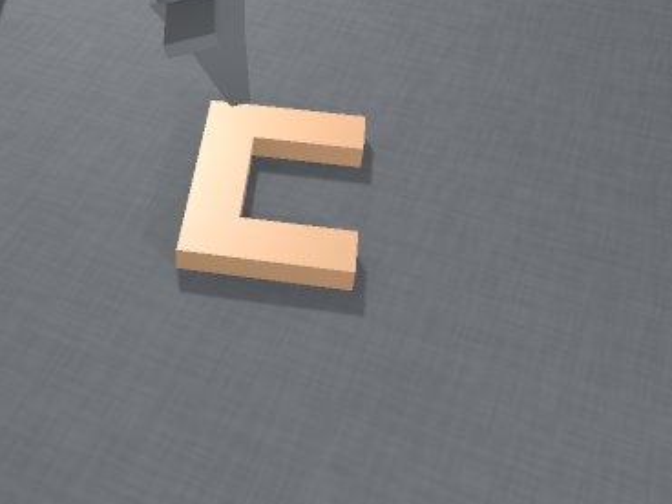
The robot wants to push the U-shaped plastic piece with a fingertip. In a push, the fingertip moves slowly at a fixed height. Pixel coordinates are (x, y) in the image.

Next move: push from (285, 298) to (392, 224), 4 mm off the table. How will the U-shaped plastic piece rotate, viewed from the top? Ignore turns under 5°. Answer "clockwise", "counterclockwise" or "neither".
counterclockwise
